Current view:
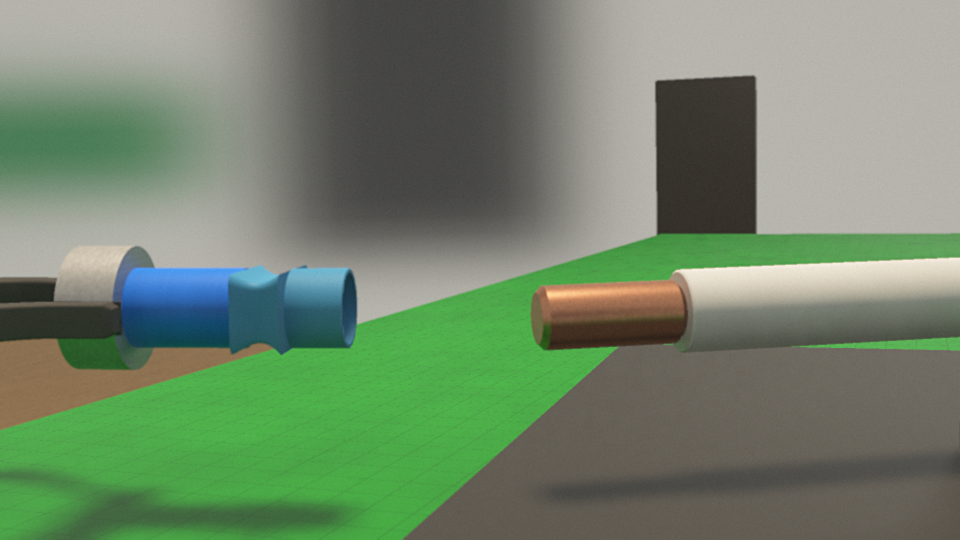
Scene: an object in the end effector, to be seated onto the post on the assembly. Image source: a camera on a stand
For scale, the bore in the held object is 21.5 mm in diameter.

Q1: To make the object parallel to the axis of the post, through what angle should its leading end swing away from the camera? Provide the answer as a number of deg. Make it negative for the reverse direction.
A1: 16

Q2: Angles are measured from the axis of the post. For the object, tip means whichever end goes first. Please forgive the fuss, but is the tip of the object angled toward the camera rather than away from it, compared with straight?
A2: Yes

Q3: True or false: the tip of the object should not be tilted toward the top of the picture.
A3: False

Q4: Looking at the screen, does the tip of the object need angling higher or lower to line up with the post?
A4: Higher

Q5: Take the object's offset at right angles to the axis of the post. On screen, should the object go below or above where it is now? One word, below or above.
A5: below

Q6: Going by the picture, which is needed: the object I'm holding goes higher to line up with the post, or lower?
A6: lower

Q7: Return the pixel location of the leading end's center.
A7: (349, 308)

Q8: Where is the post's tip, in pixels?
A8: (536, 318)

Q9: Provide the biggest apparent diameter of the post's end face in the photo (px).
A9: 52

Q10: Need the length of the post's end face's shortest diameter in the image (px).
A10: 12

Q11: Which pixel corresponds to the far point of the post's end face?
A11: (530, 318)

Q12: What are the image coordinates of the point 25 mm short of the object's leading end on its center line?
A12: (268, 308)

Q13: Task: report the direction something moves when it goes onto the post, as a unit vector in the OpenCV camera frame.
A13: [0.98, -0.04, 0.18]

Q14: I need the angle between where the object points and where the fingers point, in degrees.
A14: 0

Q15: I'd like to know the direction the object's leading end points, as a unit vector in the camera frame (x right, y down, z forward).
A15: [1.00, 0.00, -0.09]

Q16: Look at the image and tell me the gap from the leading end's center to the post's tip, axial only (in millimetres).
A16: 56.8

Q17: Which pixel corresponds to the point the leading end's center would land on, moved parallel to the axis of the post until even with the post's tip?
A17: (534, 299)

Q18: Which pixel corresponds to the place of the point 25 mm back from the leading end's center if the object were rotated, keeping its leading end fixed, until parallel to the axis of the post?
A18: (265, 312)
